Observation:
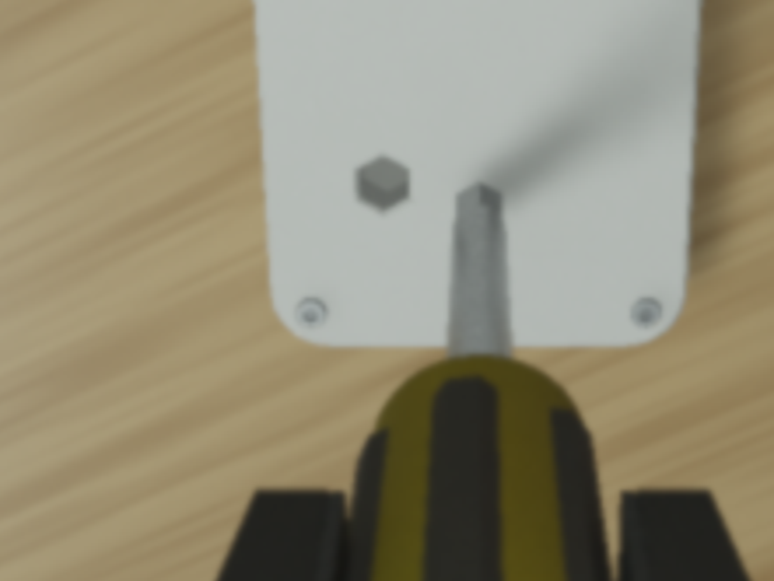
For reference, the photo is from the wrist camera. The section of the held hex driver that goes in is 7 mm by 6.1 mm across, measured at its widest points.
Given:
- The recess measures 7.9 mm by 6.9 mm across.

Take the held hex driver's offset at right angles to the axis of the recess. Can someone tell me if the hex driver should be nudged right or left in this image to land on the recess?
It should be nudged left.
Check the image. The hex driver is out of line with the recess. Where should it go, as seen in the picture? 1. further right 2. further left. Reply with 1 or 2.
2
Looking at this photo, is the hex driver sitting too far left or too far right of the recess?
It's sitting too far right.
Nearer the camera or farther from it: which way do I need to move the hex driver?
Nearer the camera.
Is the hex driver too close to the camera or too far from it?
Too far
